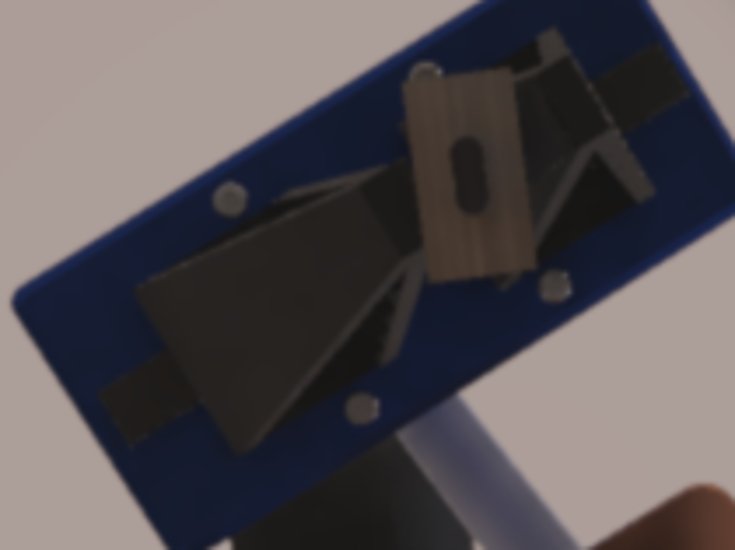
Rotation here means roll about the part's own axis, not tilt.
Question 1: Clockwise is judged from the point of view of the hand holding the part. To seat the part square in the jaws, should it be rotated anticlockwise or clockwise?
clockwise
